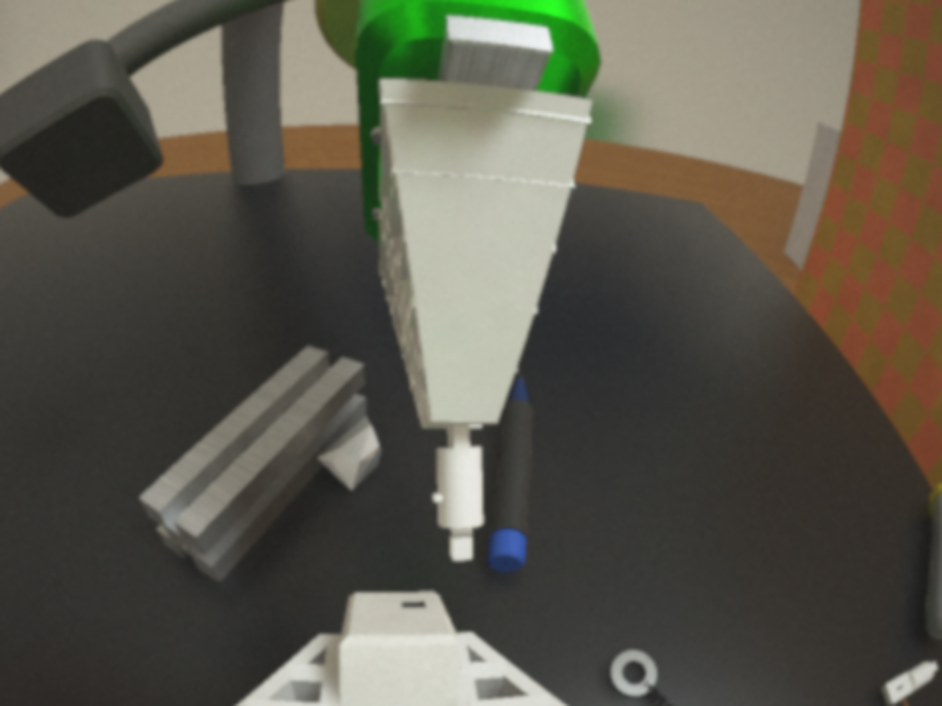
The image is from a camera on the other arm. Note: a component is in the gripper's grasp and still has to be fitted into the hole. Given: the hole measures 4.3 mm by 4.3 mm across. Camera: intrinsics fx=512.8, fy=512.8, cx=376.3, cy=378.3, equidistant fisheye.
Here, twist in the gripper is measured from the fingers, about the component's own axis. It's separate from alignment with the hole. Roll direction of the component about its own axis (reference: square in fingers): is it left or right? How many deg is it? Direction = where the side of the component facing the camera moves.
Hard to tell from this view: somewhere between 30° left and 19° right. A closer look or another angle would help.
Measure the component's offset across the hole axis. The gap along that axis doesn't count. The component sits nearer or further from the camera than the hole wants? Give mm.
Further, 4.8 mm.
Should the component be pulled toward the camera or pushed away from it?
pulled
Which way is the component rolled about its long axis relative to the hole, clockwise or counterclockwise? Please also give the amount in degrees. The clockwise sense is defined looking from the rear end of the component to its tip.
Unclear from this view: probably between 37° clockwise and 12° counterclockwise. A closer look or another angle would help.
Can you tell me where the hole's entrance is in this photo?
(413,604)
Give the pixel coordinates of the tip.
(461,557)
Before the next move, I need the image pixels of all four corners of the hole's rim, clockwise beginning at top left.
(401,601), (423,601), (425,607), (402,608)
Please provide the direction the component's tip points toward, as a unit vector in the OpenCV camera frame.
[0.03, 0.99, -0.11]
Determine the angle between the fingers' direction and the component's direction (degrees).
4°
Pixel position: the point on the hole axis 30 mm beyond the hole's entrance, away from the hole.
(413,451)
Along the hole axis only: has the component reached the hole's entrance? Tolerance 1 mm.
no
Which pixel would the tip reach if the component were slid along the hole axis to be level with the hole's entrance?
(460,598)
